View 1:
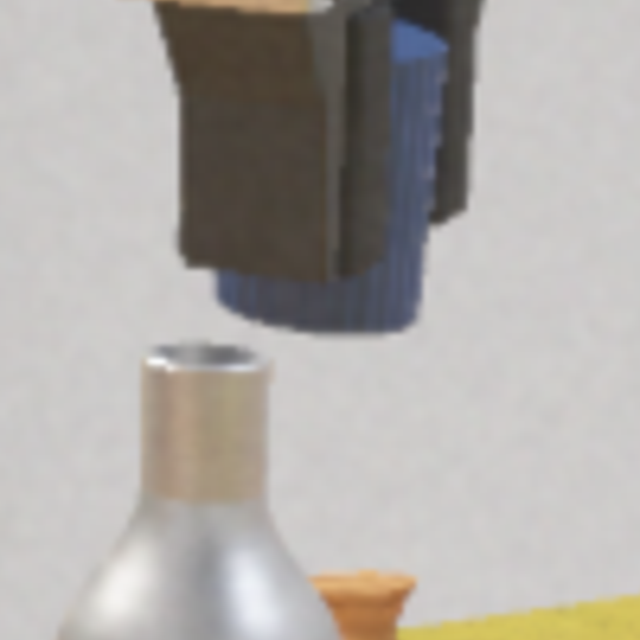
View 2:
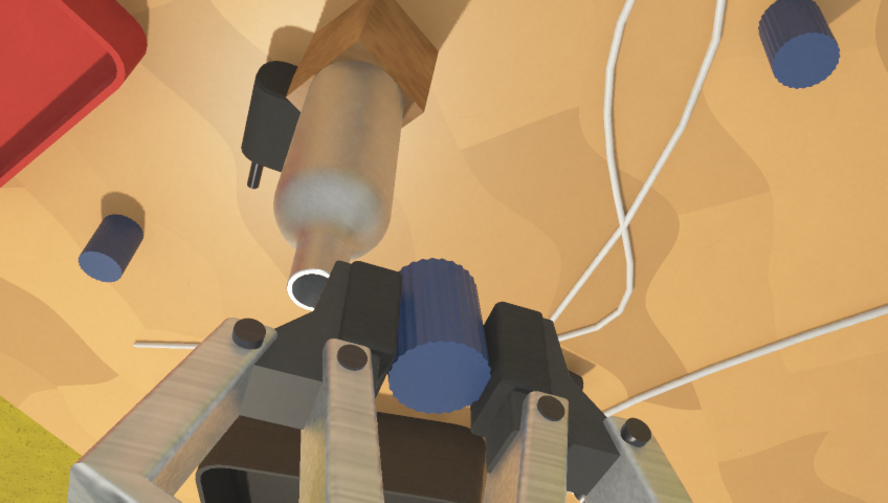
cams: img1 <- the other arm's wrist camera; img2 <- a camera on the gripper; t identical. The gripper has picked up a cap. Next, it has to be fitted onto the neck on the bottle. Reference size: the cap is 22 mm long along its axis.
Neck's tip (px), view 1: (206, 354)
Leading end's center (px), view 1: (317, 305)
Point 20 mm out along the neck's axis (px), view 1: (211, 122)
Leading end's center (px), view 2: (431, 294)
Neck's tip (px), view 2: (314, 291)
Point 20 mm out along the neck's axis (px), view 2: (298, 364)
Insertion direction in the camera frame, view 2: [0.01, -0.63, 0.77]
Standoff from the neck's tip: 9.5 mm
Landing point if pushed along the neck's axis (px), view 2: (433, 261)
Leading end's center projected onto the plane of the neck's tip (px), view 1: (312, 420)

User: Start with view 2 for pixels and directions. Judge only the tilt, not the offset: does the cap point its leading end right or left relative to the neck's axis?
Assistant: Left

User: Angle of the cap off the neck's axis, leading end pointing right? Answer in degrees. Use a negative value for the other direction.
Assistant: -5

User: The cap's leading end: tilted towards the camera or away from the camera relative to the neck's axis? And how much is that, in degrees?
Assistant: 3° away

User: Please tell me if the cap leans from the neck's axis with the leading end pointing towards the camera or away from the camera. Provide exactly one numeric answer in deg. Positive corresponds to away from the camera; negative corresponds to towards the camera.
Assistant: +3

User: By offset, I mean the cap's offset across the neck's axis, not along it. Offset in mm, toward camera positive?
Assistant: 11.9 mm

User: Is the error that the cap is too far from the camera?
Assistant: No

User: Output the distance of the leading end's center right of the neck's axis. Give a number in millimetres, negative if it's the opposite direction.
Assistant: +22.5

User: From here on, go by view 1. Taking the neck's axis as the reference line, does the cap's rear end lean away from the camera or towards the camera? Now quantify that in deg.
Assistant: 5° towards
